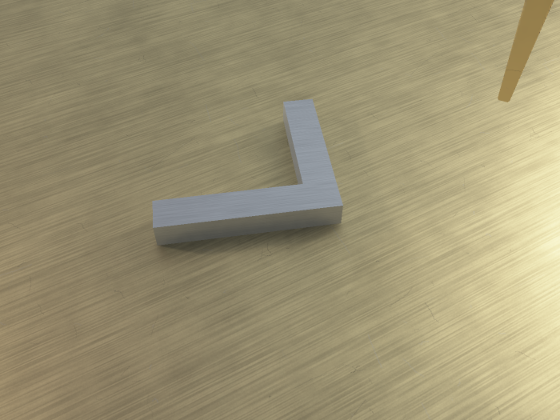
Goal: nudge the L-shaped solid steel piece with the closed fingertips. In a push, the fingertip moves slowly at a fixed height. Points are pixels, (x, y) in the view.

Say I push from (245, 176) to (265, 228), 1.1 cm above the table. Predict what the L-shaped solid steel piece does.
It slides, and turns counterclockwise by about 20° (seen from above).
